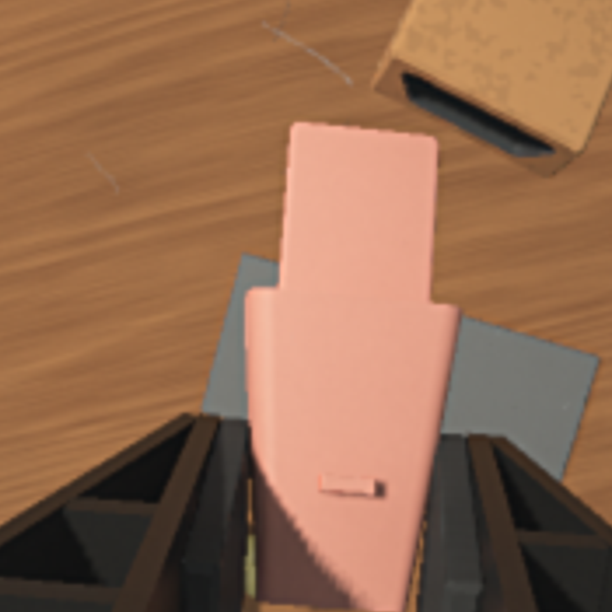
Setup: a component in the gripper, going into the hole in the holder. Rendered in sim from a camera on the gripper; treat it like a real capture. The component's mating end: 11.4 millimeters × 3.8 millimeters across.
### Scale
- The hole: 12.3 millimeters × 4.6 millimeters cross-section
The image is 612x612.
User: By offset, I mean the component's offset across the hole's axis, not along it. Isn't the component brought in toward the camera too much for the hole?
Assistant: No
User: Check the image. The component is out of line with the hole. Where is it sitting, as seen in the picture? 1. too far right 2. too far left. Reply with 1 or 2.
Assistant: 2
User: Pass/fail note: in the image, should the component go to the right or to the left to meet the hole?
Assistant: To the right
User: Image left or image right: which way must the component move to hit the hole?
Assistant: Image right
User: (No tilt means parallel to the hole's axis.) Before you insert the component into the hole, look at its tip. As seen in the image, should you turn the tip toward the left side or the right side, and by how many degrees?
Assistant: The right side, 21 degrees
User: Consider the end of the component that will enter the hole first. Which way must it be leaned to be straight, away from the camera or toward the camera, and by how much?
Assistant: Away from the camera, 3°
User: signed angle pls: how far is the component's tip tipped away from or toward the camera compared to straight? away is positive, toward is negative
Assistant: -3°
